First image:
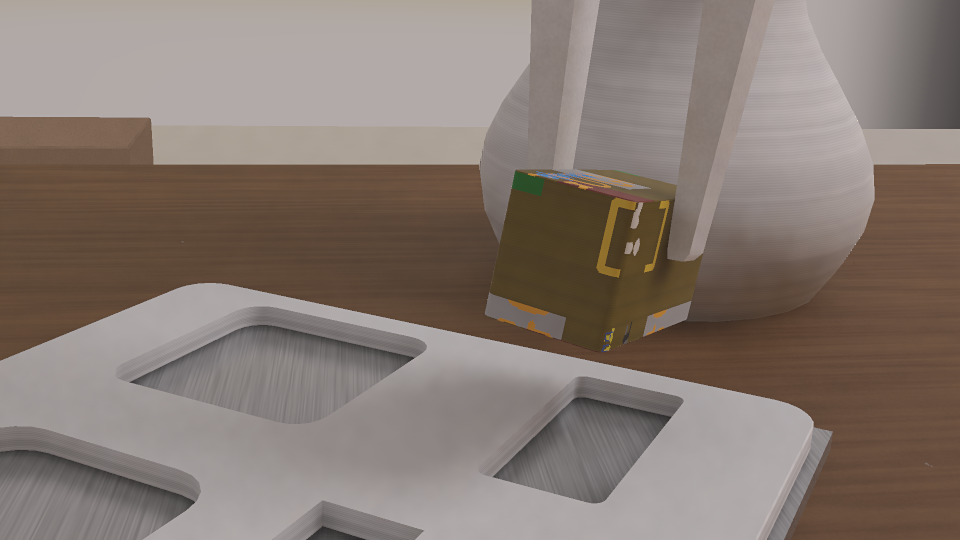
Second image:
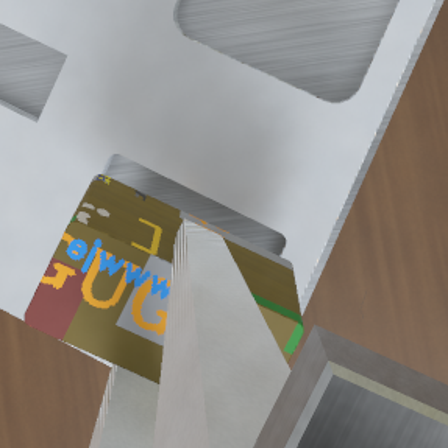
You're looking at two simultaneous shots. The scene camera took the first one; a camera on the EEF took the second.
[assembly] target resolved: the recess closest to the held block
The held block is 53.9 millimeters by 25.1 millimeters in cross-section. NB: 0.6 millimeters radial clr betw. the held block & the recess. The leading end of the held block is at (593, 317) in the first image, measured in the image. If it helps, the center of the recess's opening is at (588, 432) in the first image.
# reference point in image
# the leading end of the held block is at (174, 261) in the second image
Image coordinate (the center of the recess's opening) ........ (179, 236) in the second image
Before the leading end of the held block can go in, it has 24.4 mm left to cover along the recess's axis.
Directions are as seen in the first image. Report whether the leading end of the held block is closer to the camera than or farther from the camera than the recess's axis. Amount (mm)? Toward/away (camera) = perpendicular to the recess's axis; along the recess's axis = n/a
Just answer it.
3 mm farther
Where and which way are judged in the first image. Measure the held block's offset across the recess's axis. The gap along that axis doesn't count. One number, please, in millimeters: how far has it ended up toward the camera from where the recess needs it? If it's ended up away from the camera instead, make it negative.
-3 mm
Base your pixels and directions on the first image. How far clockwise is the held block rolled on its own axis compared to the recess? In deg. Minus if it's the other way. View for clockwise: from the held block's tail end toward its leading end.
2.3
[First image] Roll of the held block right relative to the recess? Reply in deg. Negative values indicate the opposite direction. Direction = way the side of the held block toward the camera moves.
-2.3
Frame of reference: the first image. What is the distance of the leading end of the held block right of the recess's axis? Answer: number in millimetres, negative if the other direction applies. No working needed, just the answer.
-1
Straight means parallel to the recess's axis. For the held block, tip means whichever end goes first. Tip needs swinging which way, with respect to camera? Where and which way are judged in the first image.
Away from the camera.
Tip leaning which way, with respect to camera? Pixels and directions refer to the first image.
Toward the camera.
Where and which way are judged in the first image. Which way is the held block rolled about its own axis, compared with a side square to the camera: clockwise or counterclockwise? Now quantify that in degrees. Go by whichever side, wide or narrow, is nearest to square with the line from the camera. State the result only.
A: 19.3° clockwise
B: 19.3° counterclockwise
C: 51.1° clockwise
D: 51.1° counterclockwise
A
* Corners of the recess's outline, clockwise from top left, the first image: (472, 472), (578, 374), (686, 398), (600, 506)
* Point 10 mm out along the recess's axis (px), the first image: (591, 388)
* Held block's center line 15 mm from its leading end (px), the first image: (609, 247)
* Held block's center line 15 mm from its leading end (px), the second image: (169, 292)
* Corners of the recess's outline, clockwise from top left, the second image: (111, 150), (289, 237), (250, 325), (73, 235)
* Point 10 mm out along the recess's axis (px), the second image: (172, 246)
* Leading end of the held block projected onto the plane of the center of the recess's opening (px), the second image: (192, 235)
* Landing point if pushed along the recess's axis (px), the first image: (586, 424)
